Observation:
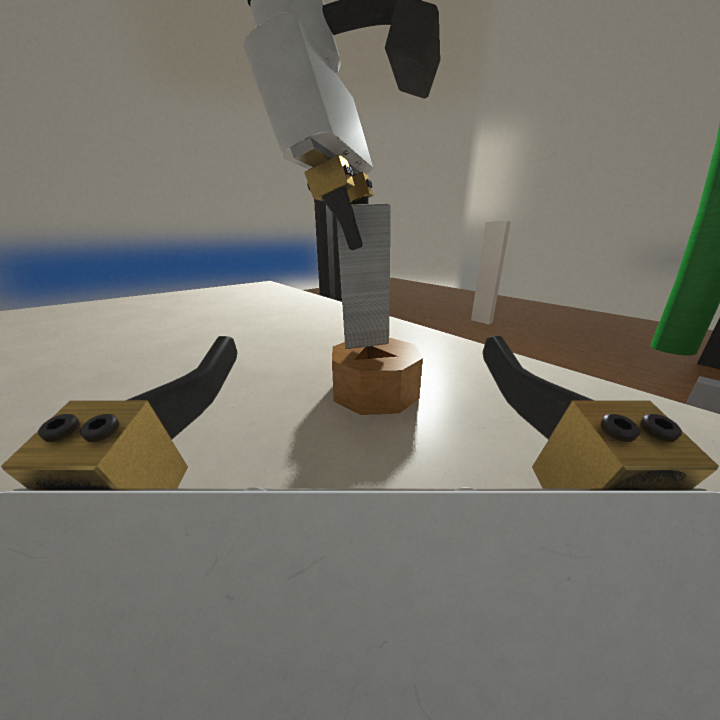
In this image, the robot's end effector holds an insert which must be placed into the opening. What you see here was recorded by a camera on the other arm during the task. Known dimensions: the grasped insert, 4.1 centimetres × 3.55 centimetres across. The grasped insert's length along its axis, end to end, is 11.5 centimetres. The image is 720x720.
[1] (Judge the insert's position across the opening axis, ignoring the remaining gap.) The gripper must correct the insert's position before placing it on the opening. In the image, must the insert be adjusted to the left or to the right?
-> To the right
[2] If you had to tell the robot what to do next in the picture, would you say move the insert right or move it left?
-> I'd say move it right.
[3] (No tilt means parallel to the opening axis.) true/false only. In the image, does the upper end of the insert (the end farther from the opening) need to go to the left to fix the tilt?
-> false
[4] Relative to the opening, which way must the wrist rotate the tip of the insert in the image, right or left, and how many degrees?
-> Left, 2 degrees
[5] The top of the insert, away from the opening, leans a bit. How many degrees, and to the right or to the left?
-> 2° to the left
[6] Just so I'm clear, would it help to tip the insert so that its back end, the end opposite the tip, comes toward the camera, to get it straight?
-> No
